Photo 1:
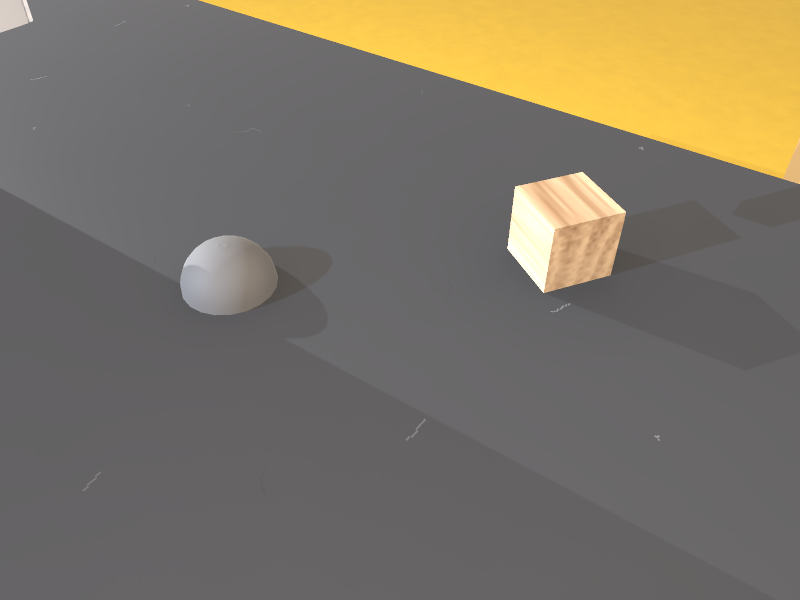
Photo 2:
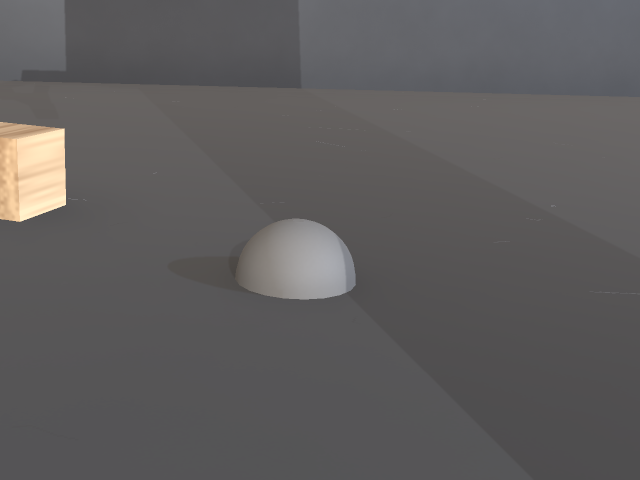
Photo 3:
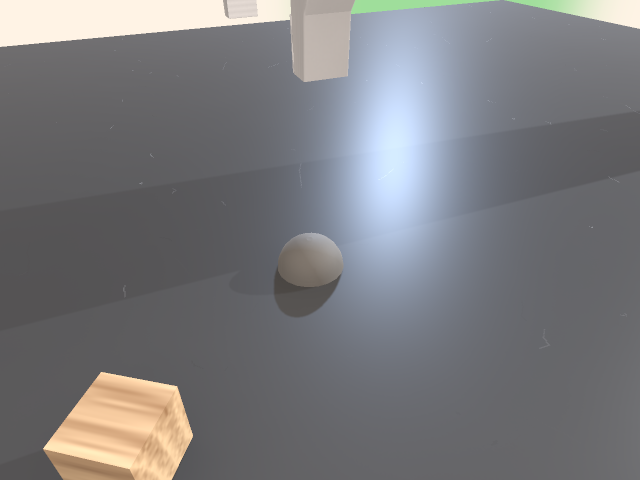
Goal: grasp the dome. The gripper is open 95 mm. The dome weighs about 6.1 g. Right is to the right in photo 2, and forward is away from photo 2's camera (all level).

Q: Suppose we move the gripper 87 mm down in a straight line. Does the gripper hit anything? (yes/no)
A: no
